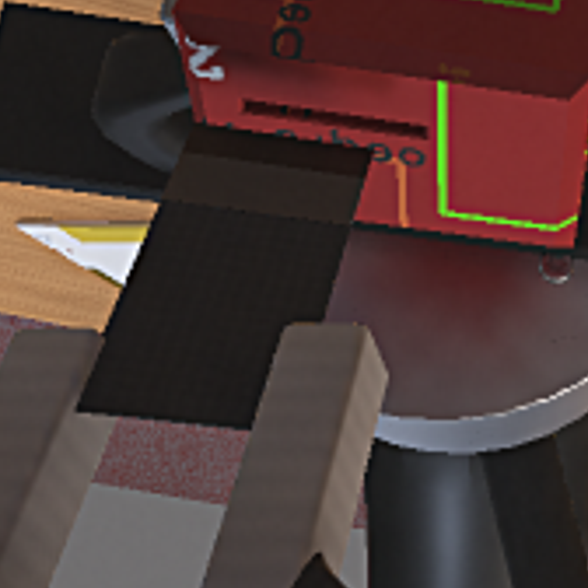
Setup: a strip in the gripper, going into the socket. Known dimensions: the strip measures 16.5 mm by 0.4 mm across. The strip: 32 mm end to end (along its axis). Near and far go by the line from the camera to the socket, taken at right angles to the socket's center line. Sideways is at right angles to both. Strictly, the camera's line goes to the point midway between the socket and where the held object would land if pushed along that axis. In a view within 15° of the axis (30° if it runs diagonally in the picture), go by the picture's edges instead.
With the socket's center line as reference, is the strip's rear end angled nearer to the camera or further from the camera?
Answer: nearer
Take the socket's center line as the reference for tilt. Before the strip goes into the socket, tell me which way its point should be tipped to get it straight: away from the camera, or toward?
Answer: Toward
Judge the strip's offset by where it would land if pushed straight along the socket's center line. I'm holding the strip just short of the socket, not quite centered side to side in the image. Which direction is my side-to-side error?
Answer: Leftward.
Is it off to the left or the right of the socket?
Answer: left
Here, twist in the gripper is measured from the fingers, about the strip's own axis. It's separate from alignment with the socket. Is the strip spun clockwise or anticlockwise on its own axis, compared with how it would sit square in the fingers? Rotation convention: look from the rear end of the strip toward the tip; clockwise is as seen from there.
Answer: clockwise
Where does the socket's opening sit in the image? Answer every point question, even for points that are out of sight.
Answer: x=334, y=119
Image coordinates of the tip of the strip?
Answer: x=285, y=137
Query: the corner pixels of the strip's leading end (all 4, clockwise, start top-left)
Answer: x=197, y=122, x=371, y=148, x=371, y=151, x=198, y=125
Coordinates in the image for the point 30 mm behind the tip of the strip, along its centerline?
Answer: x=189, y=398
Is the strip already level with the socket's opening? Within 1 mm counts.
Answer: no
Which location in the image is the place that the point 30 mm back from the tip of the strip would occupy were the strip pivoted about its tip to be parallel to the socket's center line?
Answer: x=186, y=405
